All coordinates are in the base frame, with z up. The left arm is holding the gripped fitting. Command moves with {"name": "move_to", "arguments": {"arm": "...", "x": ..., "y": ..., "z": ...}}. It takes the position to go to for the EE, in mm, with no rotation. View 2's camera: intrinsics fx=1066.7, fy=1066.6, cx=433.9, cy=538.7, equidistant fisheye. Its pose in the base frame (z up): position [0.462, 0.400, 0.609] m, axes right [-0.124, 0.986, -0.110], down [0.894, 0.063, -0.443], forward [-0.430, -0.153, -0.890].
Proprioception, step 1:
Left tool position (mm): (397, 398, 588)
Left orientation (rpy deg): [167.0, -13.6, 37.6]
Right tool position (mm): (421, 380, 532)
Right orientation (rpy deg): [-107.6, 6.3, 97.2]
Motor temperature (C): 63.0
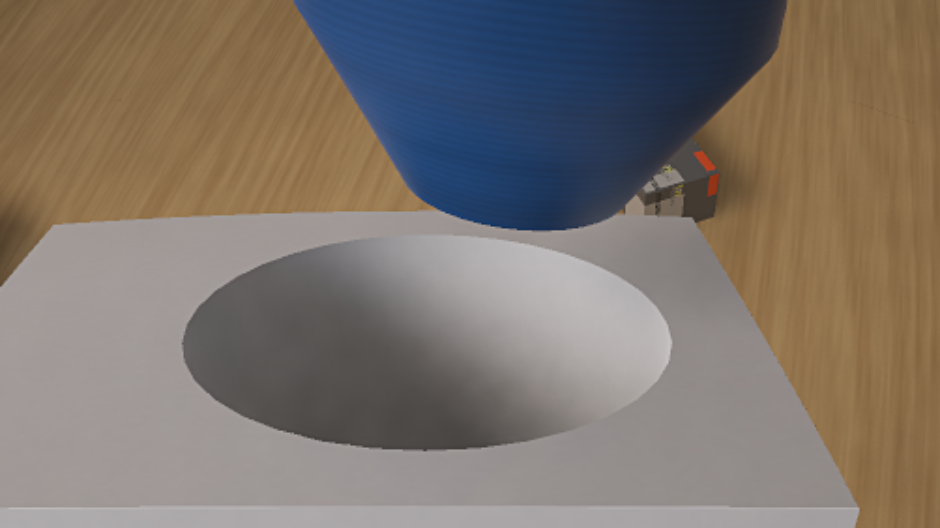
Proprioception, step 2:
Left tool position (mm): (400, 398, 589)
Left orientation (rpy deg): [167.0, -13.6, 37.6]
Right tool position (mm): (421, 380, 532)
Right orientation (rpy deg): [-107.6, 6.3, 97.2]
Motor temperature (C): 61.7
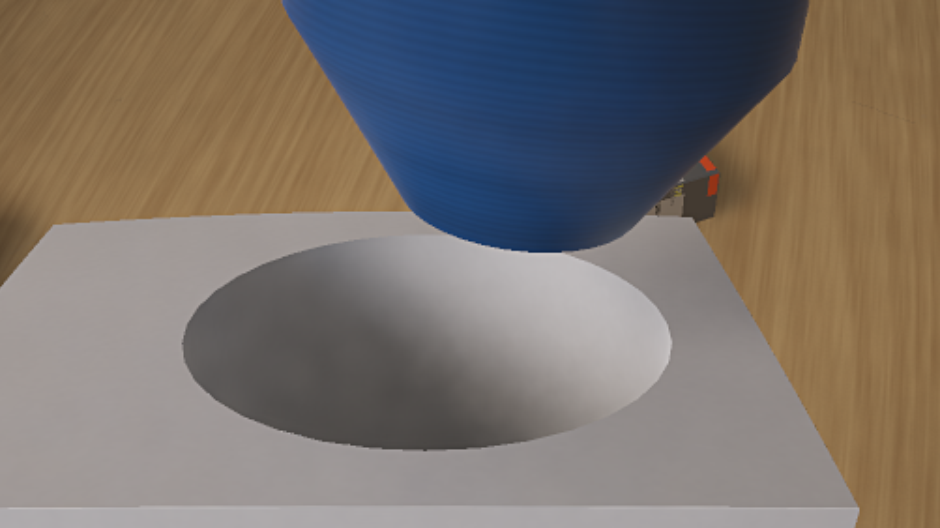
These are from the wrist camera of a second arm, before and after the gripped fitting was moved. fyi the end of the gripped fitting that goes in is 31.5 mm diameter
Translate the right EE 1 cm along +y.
{"name": "move_to", "arguments": {"arm": "right", "x": 421, "y": 390, "z": 532}}
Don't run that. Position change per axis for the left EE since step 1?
(3, 0, 1)
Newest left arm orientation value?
[167.0, -13.6, 37.6]
